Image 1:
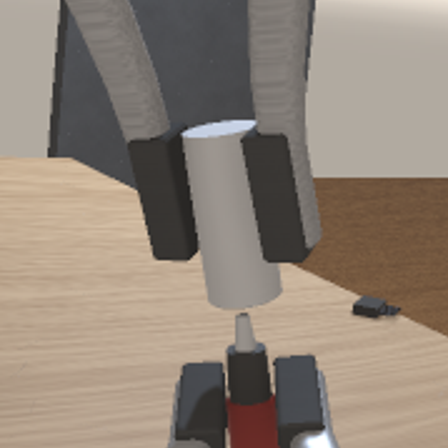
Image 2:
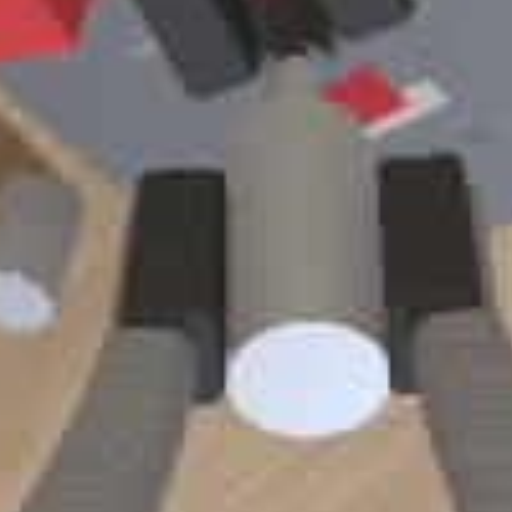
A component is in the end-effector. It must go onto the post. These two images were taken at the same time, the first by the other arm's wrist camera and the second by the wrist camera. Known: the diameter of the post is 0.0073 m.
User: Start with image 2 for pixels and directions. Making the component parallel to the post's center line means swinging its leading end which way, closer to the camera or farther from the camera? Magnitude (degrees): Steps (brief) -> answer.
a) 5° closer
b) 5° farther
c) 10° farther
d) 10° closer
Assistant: If it were straight, the component would be seen about 43° from end-on
It's seen about 38° from end-on
Its tail end leans 43 - 38 = 5° closer to the camera, so its leading end points farther from the camera
=> a
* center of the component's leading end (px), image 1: [245, 295]
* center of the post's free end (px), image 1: [242, 315]
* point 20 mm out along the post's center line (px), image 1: [230, 194]
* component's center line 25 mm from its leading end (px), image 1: [223, 147]
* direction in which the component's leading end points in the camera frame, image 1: [0.14, 0.97, 0.21]
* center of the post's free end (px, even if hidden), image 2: [297, 114]
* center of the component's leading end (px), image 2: [299, 150]
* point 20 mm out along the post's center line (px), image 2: [301, 282]
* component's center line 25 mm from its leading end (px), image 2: [307, 353]
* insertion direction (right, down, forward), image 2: [-0.02, -0.54, 0.84]
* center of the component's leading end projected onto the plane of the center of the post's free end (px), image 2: [299, 129]
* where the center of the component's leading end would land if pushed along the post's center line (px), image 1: [246, 311]
